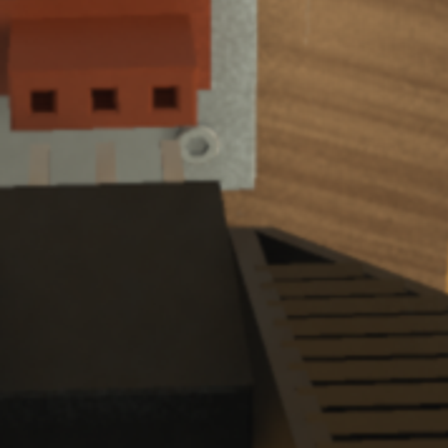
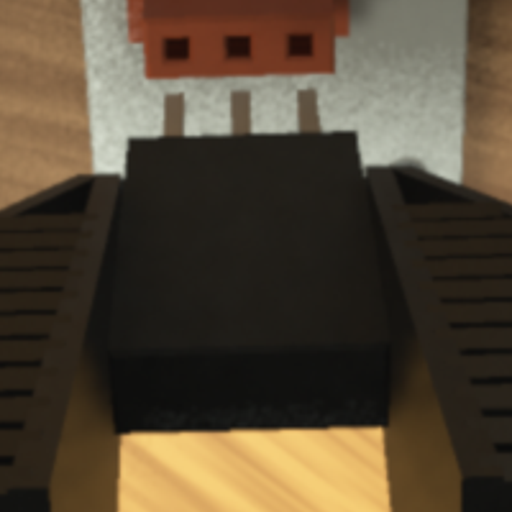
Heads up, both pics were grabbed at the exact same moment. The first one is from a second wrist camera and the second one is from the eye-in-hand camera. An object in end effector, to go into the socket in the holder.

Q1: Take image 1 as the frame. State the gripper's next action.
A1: It's lined up and straight, so guide it straight in.
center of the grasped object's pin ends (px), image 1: (105, 150)
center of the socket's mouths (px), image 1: (103, 101)
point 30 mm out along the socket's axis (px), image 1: (110, 287)
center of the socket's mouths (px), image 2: (239, 48)
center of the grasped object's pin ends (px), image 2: (240, 99)
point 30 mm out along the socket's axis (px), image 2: (245, 239)
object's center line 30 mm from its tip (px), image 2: (247, 319)
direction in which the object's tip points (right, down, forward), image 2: [0.01, -0.44, 0.90]
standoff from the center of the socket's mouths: 9.3 mm
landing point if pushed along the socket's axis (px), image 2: (239, 48)
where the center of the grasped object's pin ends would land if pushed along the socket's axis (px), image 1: (103, 101)
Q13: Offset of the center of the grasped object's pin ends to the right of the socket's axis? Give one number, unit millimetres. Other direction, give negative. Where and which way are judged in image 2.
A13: 0.0
